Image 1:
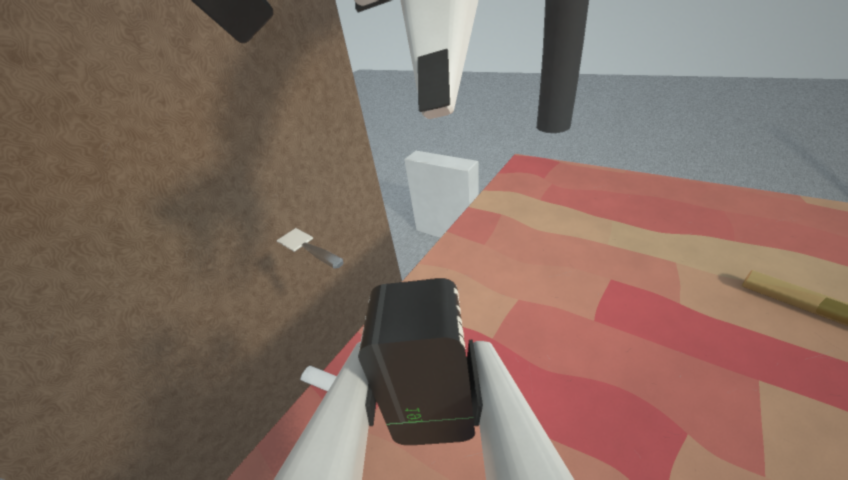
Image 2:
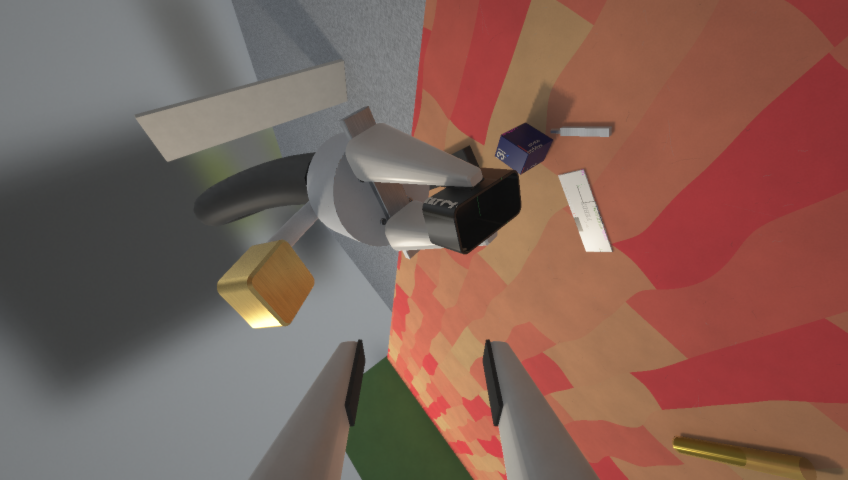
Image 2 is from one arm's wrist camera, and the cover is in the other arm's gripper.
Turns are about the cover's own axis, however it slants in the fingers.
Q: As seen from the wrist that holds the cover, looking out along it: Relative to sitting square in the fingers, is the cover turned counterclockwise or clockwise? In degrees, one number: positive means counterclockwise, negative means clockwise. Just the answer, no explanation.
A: 8

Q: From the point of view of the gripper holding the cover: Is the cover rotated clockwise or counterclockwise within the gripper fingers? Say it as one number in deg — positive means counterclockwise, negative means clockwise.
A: 8

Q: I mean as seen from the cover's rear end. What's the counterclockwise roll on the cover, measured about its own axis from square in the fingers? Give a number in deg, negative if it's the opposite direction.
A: 8

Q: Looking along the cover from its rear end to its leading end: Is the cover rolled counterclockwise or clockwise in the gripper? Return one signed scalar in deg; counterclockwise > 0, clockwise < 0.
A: 8

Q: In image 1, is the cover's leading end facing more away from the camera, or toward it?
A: away
